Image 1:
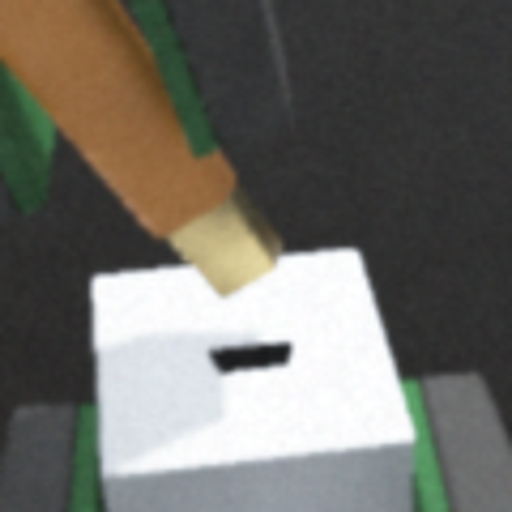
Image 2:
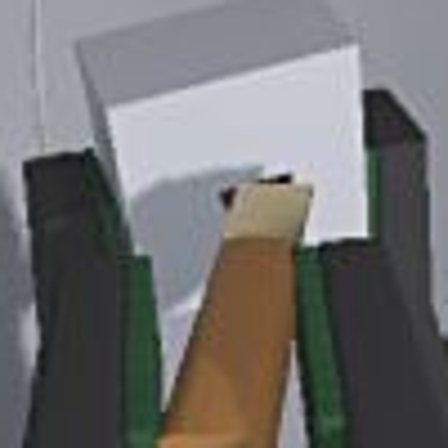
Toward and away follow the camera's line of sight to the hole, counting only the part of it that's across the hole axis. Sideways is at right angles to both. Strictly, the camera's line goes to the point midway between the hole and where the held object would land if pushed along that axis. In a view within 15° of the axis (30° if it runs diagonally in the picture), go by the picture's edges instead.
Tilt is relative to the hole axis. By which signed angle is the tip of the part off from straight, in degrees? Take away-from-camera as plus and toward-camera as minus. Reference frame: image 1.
+3°

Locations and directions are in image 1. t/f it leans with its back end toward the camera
true

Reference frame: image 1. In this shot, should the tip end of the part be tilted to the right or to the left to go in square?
It should be tilted to the left.

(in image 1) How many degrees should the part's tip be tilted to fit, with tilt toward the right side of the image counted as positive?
-28°

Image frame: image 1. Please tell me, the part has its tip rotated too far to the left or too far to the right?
Too far to the right.

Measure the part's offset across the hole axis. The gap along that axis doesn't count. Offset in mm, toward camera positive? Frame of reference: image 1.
-4.8 mm

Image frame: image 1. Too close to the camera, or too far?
Too far.
